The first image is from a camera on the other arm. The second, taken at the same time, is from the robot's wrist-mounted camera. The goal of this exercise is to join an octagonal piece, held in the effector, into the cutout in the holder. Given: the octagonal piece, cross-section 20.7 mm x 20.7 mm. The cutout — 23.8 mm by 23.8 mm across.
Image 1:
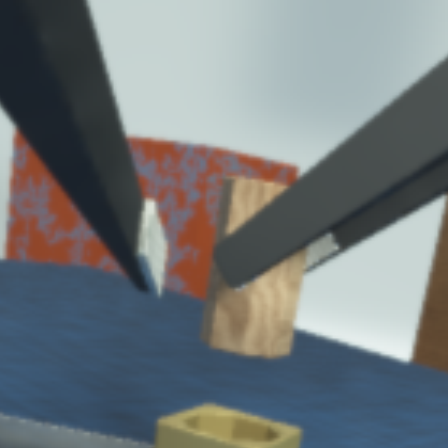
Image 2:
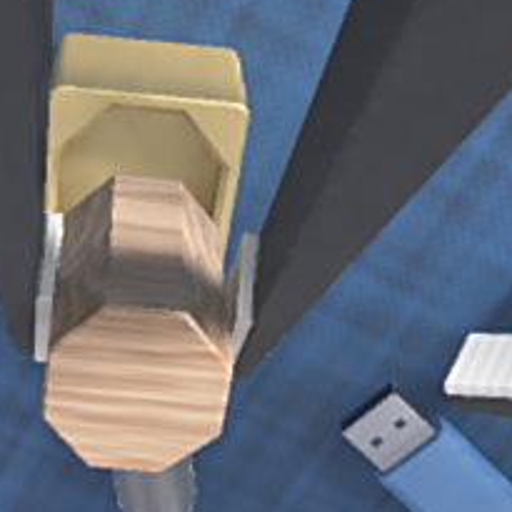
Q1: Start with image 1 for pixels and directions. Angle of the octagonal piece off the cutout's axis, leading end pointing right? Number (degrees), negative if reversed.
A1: 0.1

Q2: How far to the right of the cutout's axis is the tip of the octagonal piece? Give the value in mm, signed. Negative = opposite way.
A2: 0
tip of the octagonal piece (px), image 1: (244, 348)
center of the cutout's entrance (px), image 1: (232, 424)
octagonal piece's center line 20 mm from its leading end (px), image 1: (257, 266)
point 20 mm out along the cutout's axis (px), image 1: (244, 347)
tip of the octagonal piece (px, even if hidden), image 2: (137, 250)
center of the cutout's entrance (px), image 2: (137, 194)
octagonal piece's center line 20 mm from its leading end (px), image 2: (136, 317)
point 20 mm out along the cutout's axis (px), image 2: (136, 250)
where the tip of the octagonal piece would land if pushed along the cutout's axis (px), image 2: (138, 195)
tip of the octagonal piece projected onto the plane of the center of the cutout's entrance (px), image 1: (231, 424)

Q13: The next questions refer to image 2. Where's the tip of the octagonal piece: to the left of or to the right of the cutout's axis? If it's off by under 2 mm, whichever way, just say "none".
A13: none
